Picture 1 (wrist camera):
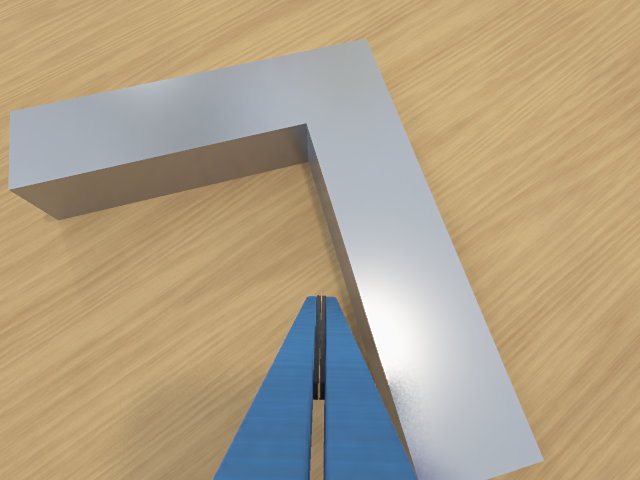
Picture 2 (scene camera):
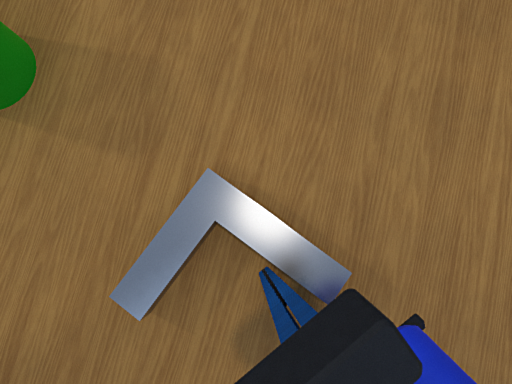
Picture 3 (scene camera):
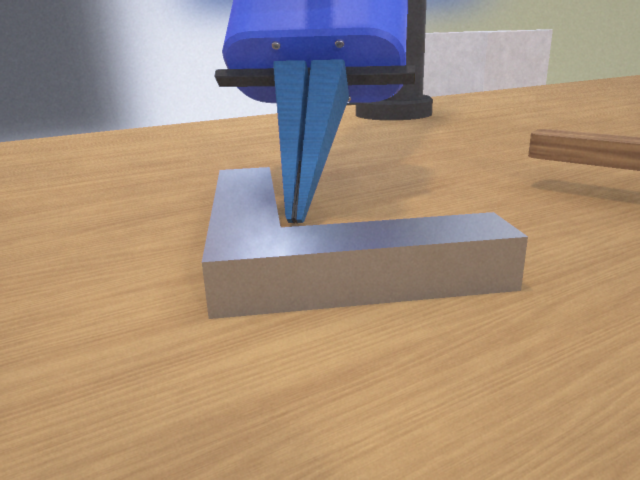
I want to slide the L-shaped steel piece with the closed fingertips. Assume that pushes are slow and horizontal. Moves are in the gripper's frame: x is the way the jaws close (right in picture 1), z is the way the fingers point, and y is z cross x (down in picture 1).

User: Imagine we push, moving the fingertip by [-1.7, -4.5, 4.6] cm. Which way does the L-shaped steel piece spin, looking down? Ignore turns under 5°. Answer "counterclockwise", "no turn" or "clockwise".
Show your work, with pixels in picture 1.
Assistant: The push goes from [321, 302] to [278, 120].
In picture 1, it goes mostly up.
The center of mass is at [292, 192]. Projected to the push's height, it's at [293, 199].
The push's line passes through the center of mass.
Pushing up, through the center of mass, slides it with almost no turn.
Answer: no turn

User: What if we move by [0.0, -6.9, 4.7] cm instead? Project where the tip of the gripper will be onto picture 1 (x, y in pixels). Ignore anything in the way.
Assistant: [328, 47]

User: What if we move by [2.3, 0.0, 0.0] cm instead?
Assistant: [398, 304]
